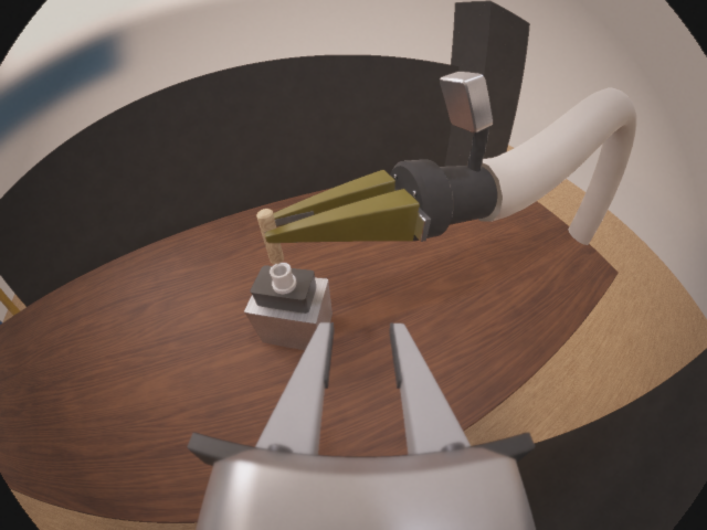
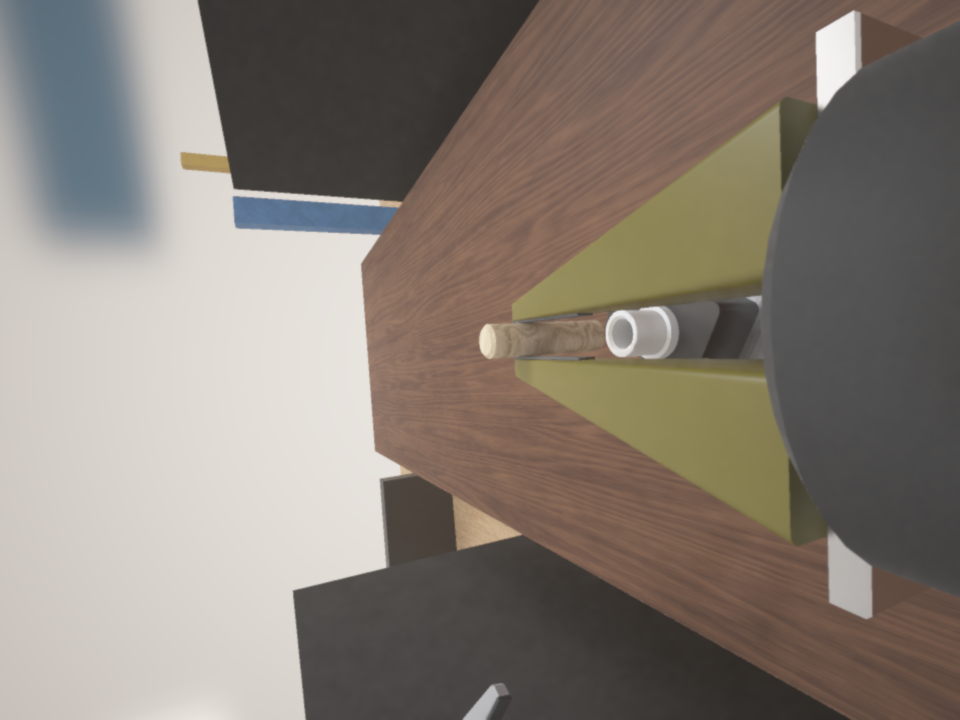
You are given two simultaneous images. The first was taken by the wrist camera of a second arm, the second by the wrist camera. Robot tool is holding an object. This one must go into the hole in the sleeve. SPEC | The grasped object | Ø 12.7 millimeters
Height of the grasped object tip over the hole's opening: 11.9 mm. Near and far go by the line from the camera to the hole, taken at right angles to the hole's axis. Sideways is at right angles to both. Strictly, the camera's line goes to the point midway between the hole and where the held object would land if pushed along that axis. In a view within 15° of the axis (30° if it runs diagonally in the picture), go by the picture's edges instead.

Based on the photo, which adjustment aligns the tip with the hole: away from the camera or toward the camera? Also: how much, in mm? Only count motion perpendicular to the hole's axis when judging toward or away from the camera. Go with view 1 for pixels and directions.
0.2 mm away
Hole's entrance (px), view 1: x=280, y=269
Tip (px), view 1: x=277, y=260
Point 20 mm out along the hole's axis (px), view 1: x=275, y=253
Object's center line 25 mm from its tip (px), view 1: x=271, y=238
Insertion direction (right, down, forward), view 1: [0.00, 0.69, 0.72]
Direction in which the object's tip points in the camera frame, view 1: [0.00, 0.69, 0.72]
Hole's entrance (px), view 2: x=620, y=334
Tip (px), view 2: x=597, y=335
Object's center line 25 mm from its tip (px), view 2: x=545, y=338
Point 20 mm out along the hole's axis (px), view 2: x=580, y=336
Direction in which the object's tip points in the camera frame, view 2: [0.91, -0.07, 0.41]
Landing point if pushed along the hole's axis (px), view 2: x=620, y=334
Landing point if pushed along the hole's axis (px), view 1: x=280, y=269
